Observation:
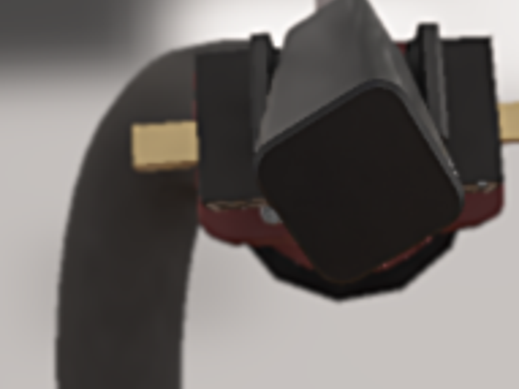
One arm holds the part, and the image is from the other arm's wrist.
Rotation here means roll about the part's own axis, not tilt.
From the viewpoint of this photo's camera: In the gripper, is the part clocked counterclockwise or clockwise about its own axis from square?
counterclockwise
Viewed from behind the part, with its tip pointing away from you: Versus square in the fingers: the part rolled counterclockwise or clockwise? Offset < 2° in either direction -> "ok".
clockwise
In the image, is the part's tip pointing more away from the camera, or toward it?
toward
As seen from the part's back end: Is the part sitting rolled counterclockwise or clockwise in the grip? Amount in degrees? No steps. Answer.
clockwise, 28°
